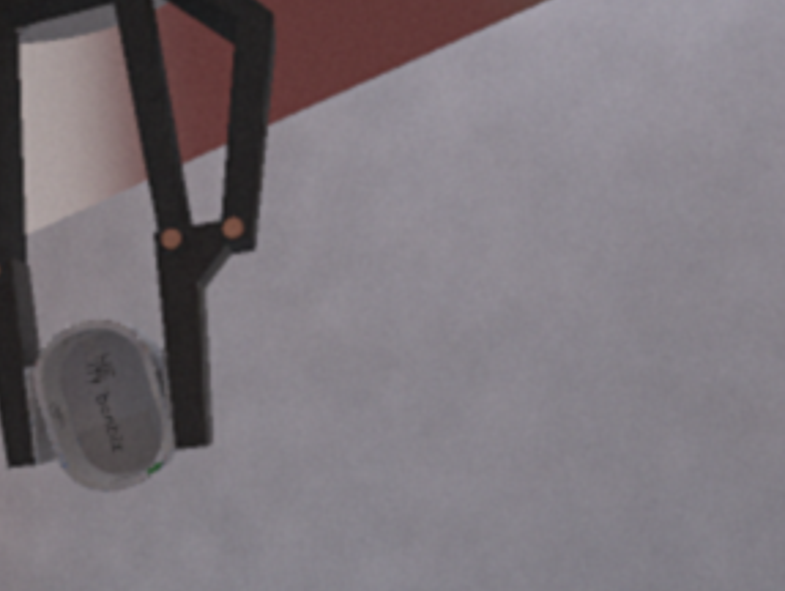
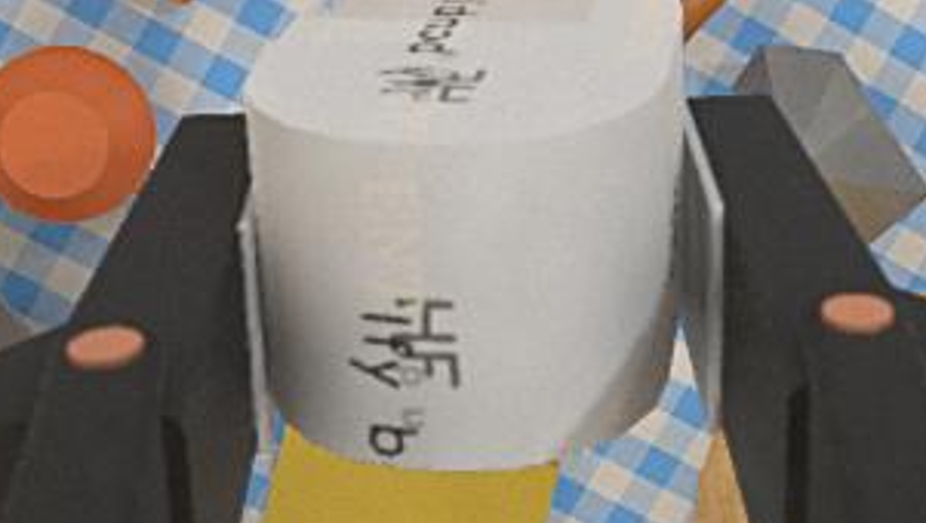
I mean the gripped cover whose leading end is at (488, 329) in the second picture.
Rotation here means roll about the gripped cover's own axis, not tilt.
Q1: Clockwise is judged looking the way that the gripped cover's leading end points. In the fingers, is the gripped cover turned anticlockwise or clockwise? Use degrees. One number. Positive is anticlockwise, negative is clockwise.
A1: -11.0
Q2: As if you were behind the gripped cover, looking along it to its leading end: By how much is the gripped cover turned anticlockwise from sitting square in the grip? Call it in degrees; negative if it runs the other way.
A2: -11.0
